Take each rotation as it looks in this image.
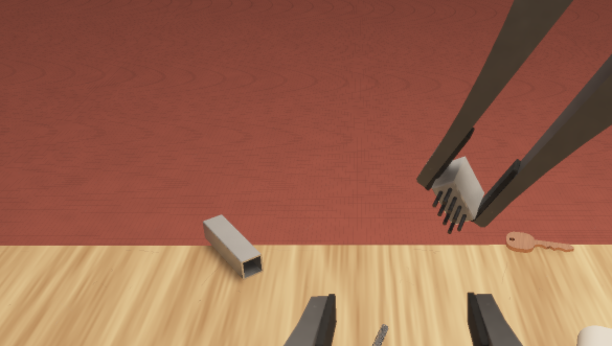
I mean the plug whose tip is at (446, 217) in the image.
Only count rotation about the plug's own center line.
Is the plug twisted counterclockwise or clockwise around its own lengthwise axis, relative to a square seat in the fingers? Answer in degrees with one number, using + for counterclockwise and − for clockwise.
-30
